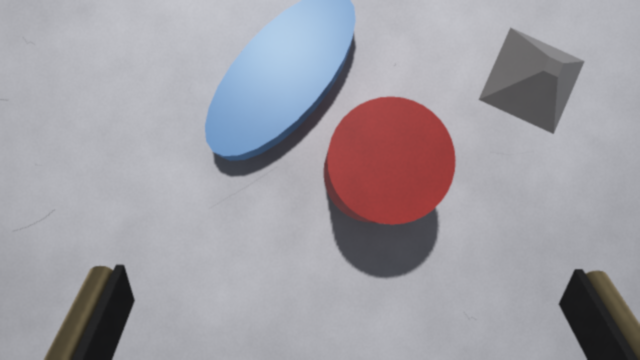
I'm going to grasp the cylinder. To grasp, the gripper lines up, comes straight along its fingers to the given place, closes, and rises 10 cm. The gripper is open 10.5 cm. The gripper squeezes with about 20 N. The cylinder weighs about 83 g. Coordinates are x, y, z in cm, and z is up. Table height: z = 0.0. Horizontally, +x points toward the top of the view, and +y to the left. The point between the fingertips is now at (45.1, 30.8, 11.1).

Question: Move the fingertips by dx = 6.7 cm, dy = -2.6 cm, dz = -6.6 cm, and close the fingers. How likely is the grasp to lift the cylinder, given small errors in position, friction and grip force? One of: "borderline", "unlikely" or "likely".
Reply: unlikely

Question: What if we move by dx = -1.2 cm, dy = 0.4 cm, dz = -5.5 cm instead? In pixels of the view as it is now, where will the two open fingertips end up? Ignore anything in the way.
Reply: (174, 296) and (473, 299)

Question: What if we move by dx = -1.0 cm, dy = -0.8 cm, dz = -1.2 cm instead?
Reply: (177, 314) and (574, 317)

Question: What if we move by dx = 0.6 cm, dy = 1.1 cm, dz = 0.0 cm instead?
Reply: (84, 256) and (519, 261)
